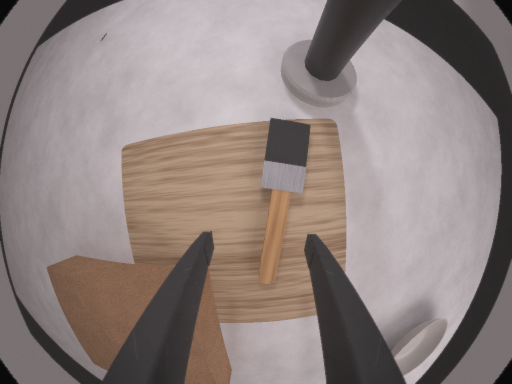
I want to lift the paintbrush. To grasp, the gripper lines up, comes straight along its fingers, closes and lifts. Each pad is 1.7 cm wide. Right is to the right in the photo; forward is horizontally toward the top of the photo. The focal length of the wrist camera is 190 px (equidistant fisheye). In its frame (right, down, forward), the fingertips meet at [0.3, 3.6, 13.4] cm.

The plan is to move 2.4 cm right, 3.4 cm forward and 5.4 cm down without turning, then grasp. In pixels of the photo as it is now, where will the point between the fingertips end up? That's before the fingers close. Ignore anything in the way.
[283, 192]

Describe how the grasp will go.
It's held firmly, and lifts cleanly.

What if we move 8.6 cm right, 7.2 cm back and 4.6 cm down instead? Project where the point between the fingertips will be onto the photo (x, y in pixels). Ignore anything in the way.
[336, 287]

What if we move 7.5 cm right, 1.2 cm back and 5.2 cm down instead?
[330, 235]

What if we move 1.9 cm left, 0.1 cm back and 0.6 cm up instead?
[232, 244]

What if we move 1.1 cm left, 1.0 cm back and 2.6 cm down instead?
[247, 243]
